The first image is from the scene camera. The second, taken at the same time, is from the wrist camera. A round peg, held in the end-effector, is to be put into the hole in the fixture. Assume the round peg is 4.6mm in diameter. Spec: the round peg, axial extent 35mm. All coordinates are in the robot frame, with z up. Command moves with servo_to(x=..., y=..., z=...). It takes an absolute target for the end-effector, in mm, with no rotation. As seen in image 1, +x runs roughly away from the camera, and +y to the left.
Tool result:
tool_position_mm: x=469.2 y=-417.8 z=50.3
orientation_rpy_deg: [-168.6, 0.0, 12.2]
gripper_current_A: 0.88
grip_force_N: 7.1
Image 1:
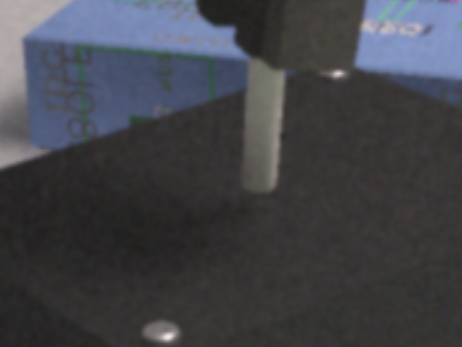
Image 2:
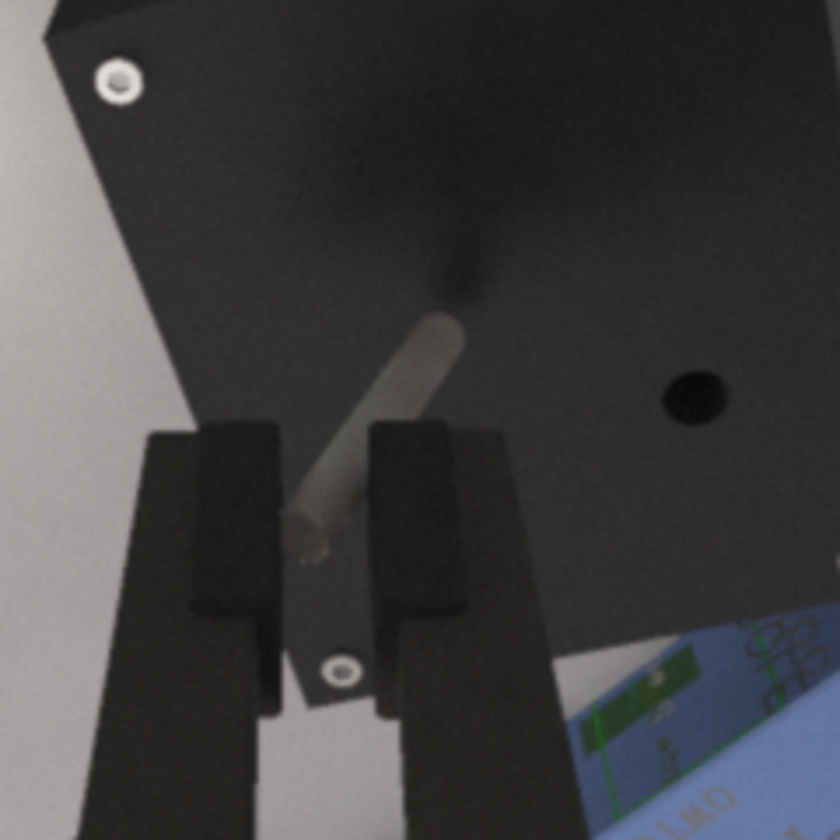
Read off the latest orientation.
[-168.6, 0.0, 12.2]
